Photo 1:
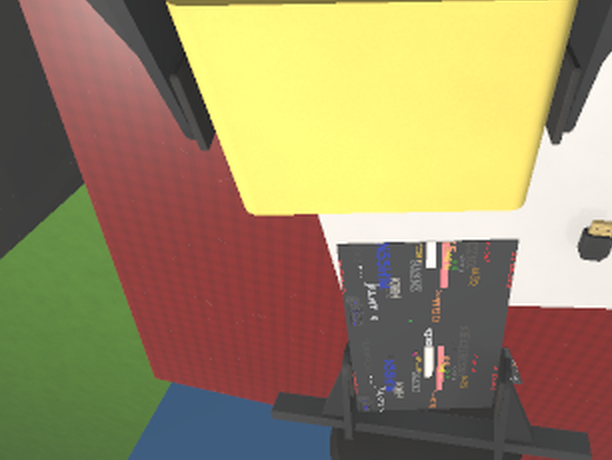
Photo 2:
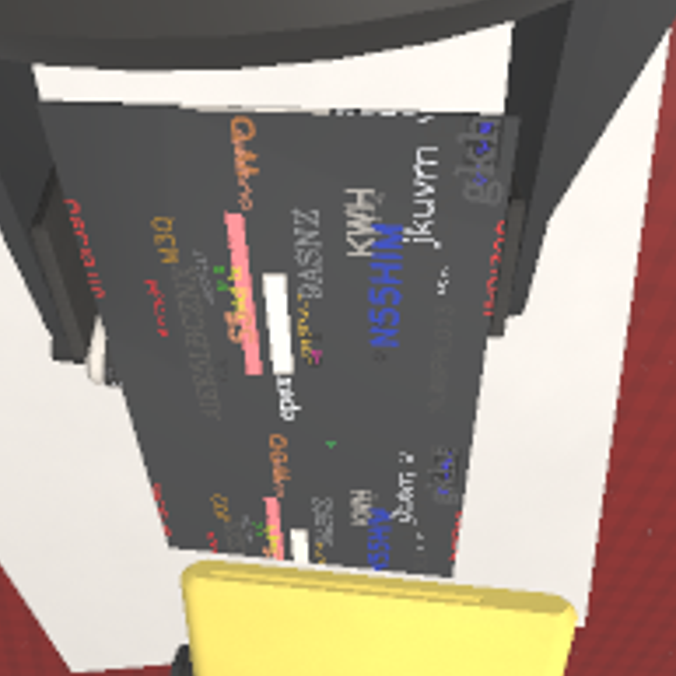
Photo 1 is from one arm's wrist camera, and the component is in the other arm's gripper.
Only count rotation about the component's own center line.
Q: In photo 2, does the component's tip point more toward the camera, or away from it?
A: Away
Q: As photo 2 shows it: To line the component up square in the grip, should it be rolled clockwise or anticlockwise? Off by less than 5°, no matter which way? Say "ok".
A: Anticlockwise
